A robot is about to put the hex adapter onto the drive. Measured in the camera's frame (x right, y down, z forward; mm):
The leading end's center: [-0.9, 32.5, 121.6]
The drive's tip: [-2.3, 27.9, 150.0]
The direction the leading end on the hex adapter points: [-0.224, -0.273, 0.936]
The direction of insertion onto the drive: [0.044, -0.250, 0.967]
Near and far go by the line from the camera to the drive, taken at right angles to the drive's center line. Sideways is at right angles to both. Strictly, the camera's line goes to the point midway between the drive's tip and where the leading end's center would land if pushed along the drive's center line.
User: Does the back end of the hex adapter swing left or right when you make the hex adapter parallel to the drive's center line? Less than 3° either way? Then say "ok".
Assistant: left
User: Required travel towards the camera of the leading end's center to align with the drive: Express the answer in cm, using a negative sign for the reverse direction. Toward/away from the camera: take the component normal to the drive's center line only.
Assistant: -0.29
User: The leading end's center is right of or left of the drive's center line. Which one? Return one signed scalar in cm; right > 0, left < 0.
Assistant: 0.24
